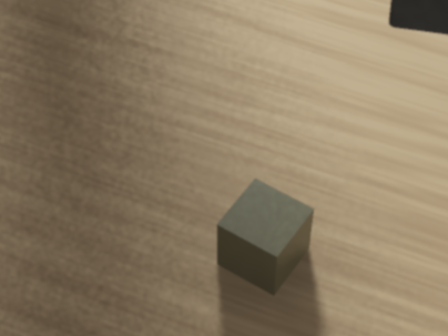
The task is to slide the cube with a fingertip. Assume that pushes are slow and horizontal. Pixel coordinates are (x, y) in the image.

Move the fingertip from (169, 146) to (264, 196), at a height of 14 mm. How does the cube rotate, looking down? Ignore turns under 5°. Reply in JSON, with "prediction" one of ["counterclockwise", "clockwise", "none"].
{"prediction": "clockwise"}

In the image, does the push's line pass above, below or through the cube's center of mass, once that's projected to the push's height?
Above it

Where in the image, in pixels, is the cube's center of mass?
(264, 236)
